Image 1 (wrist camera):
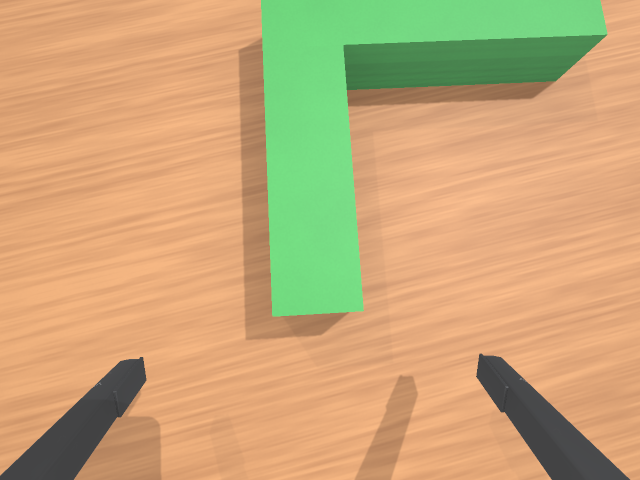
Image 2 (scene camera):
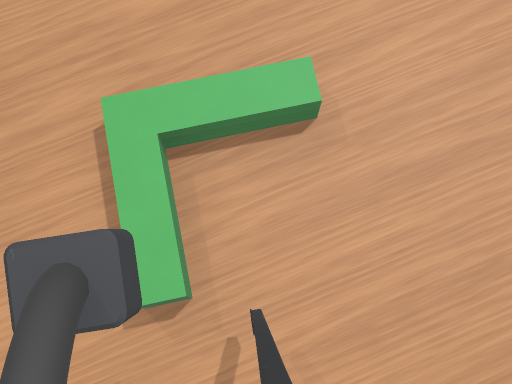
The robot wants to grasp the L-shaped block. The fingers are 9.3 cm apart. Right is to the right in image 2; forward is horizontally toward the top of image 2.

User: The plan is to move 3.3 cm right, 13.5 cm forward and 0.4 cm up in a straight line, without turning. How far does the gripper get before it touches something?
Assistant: All the way
